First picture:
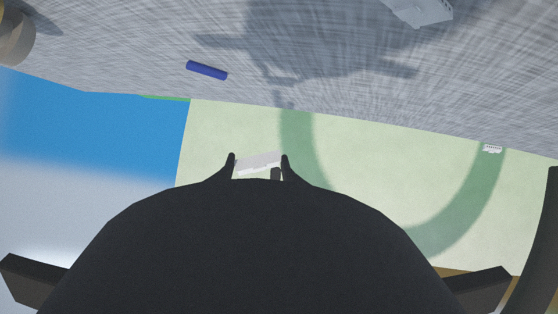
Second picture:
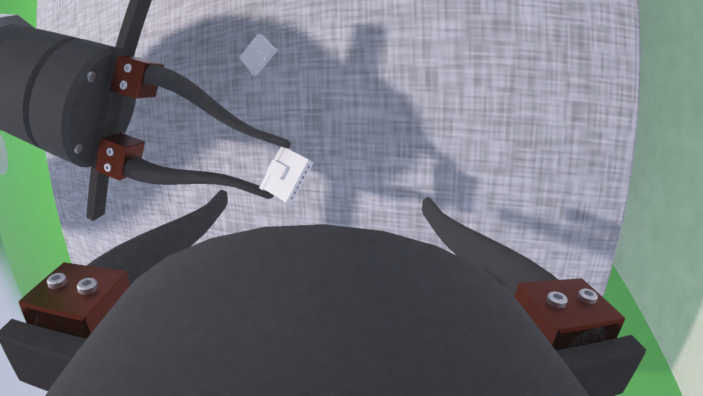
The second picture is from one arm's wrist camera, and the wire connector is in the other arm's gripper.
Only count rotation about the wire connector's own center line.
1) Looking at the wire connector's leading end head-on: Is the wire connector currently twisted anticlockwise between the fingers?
No
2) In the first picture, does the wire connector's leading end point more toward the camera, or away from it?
Away
